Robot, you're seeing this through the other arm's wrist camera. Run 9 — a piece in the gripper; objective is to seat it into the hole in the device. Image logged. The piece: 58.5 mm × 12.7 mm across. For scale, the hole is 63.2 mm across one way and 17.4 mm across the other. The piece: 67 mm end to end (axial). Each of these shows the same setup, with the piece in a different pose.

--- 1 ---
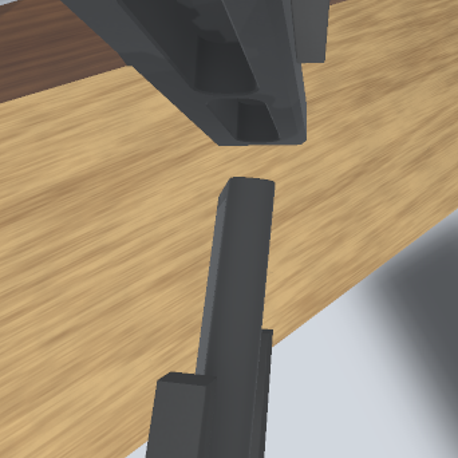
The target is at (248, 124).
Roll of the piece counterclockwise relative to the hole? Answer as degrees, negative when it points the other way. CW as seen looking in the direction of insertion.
-15
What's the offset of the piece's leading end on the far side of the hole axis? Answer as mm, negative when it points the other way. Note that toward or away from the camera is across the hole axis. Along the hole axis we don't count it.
-8.6

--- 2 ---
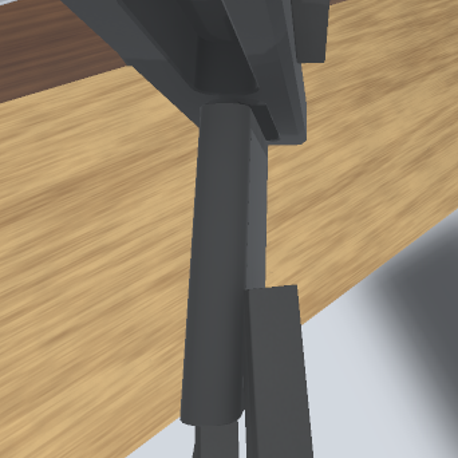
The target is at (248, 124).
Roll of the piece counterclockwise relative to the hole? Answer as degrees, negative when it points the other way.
-1
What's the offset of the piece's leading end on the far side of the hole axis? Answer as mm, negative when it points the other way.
-23.2

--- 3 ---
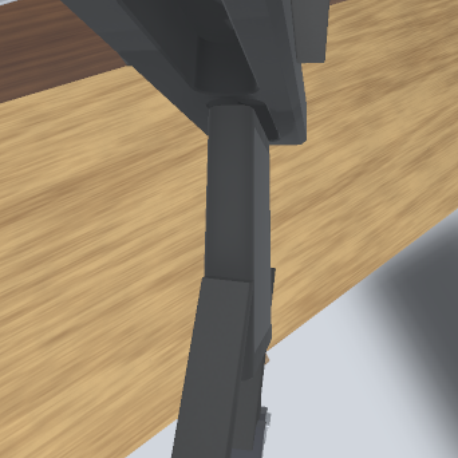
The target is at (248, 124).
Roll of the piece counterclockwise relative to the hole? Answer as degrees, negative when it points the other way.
-1
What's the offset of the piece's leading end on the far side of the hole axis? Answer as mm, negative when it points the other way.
-8.2

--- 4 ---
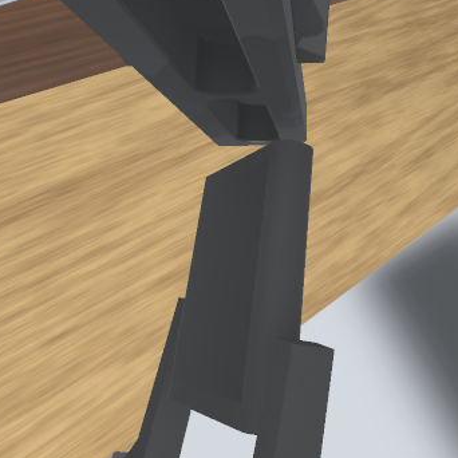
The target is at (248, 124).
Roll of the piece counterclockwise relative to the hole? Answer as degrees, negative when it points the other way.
-35
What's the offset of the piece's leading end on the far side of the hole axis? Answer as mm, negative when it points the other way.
-8.2

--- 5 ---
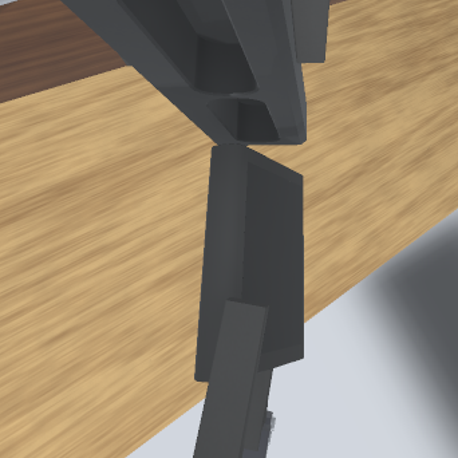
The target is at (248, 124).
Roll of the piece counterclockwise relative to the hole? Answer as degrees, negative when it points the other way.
20
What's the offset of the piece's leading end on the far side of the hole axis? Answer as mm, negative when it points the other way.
18.0

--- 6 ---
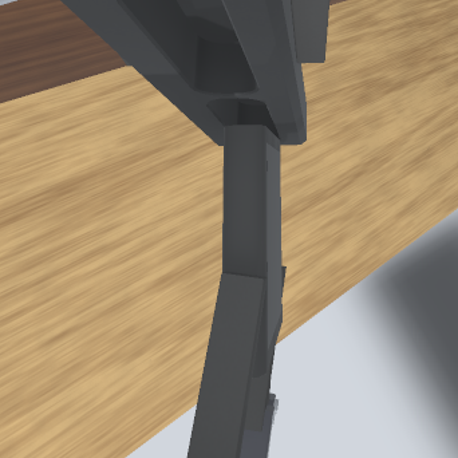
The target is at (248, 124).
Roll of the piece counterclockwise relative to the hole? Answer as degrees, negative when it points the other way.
0
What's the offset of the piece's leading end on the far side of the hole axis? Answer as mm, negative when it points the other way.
0.4

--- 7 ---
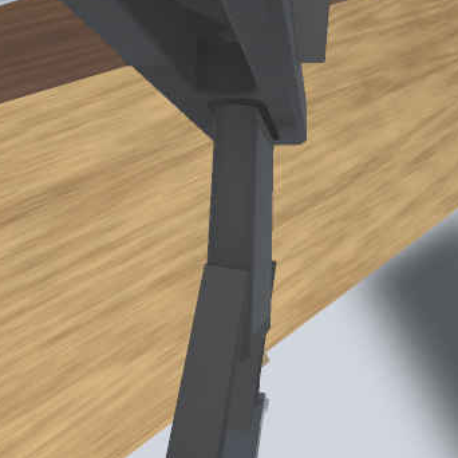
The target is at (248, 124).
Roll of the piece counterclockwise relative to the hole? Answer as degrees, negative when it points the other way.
0
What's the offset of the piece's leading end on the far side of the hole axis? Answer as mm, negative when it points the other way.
0.0

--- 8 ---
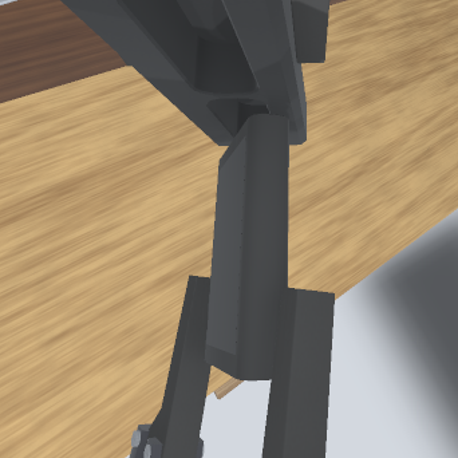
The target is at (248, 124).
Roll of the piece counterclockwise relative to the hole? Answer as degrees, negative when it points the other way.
-22
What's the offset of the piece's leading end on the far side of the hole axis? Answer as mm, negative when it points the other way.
-0.5
